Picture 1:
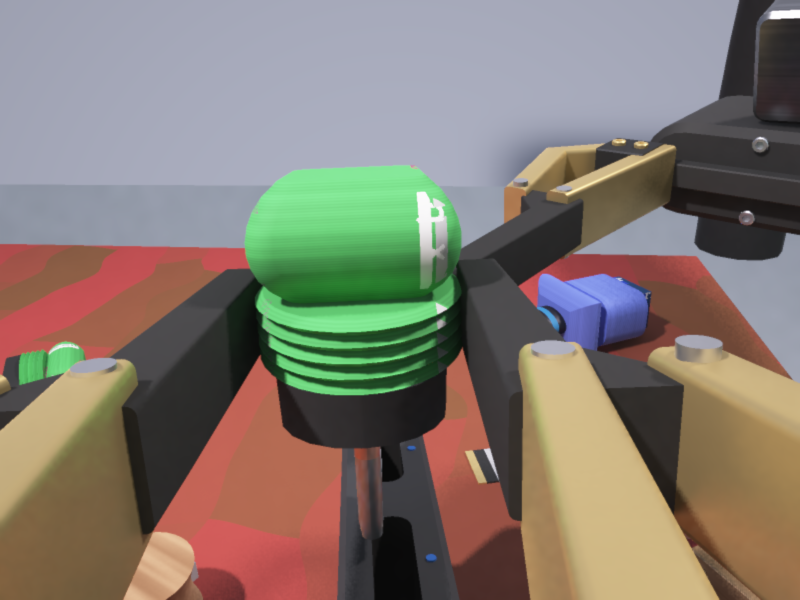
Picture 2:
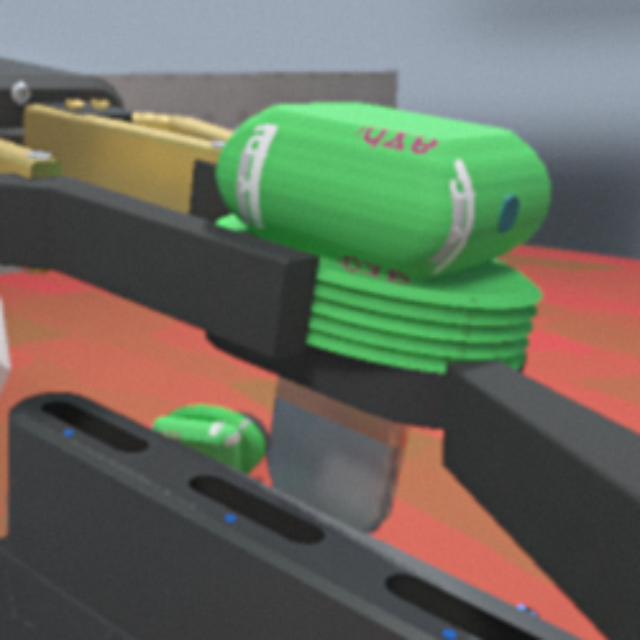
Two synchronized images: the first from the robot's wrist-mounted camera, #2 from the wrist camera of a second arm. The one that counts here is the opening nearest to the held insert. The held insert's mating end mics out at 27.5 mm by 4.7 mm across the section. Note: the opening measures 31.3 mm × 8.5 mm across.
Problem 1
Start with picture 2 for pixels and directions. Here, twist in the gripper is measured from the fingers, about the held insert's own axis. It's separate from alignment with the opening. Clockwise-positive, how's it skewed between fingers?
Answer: -3°
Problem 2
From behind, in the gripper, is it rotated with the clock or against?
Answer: against
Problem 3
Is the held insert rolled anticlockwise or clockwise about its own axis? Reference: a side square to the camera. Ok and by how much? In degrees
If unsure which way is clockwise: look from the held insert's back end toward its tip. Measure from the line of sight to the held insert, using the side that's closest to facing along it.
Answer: Clockwise, 32°
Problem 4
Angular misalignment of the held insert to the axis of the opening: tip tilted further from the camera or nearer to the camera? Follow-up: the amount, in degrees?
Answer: 0°
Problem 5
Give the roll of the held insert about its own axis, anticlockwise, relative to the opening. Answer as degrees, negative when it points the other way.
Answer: -1
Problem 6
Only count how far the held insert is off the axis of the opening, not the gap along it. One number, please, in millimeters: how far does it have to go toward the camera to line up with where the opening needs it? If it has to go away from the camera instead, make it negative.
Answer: -3.6 mm
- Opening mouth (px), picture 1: (394, 562)
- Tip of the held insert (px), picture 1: (372, 506)
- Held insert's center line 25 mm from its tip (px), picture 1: (365, 395)
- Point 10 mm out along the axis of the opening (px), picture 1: (392, 516)
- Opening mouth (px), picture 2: (254, 507)
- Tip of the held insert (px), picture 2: (322, 506)
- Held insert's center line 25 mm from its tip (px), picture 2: (344, 381)
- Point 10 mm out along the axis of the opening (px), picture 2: (260, 461)
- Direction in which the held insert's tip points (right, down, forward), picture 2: [-0.08, 0.90, 0.44]
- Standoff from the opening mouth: 4.6 mm
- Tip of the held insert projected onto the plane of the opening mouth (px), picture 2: (318, 528)
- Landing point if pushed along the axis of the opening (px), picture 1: (373, 526)
